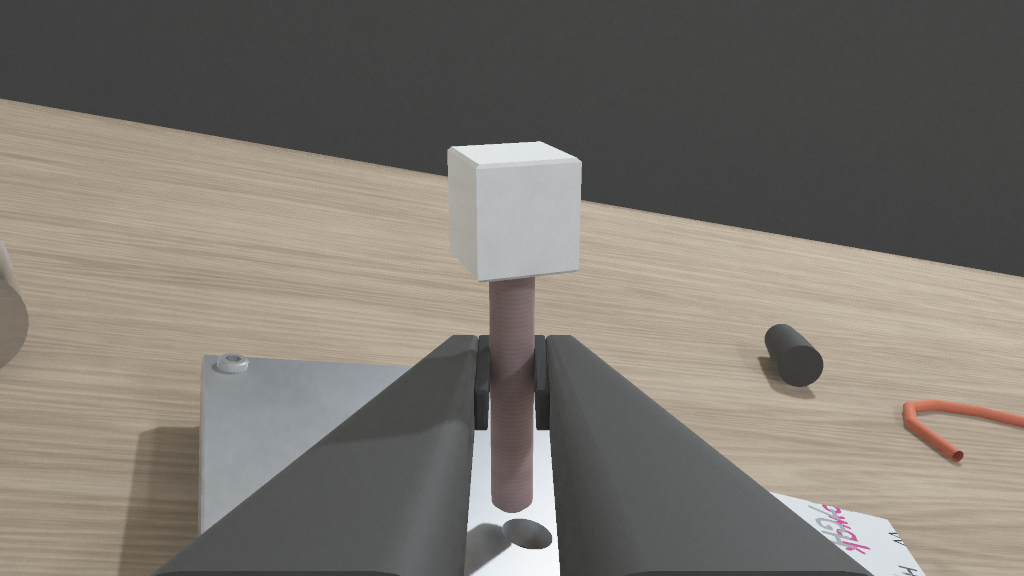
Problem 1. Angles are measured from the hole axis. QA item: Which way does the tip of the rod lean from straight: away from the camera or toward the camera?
The tip leans 5° away from the camera.
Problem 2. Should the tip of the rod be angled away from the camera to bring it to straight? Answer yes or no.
no
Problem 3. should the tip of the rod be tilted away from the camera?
no
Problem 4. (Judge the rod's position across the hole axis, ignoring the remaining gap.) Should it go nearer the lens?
Yes
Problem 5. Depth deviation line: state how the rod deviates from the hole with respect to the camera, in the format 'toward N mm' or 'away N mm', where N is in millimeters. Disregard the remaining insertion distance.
away 1.4 mm
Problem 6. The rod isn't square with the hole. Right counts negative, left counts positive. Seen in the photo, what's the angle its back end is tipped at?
11°
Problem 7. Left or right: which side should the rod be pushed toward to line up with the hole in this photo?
right
